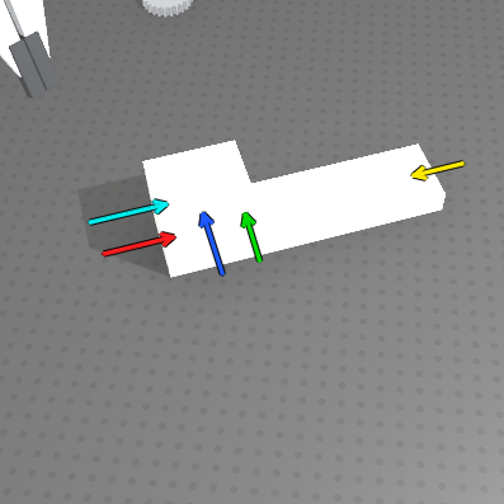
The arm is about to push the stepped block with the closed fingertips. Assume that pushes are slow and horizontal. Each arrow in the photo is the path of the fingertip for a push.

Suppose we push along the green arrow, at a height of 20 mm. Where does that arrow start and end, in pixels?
From [259, 260] to [245, 214]

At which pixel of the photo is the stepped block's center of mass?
[254, 205]

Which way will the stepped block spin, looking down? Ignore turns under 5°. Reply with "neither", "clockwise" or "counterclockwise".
clockwise
